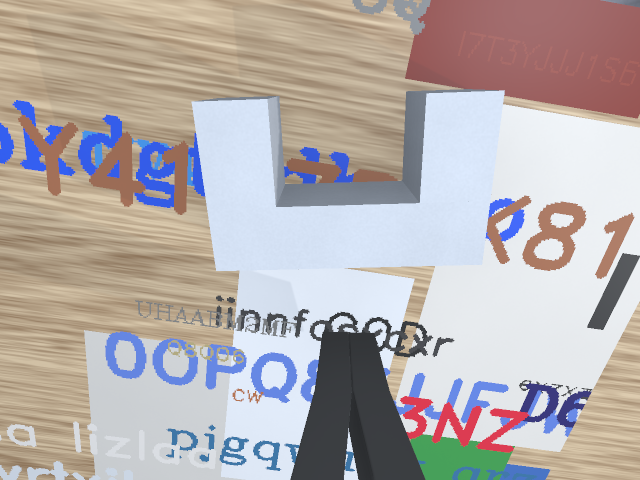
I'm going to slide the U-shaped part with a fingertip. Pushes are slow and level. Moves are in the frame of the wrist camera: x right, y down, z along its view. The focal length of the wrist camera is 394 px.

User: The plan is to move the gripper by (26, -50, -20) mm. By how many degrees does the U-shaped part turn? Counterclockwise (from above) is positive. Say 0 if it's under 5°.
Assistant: 27
